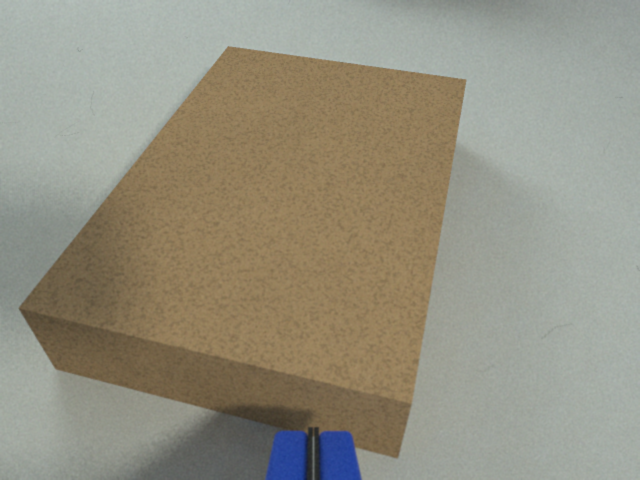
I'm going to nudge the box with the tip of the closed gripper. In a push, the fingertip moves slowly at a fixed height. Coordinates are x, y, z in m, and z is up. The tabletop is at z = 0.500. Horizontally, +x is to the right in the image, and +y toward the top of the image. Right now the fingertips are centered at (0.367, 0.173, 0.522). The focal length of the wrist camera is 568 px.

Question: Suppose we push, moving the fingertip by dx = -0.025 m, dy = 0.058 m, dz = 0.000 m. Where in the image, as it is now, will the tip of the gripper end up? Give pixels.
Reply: (223, 245)

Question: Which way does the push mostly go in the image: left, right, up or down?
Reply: up

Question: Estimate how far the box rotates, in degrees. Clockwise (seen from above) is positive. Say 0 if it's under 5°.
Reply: 12
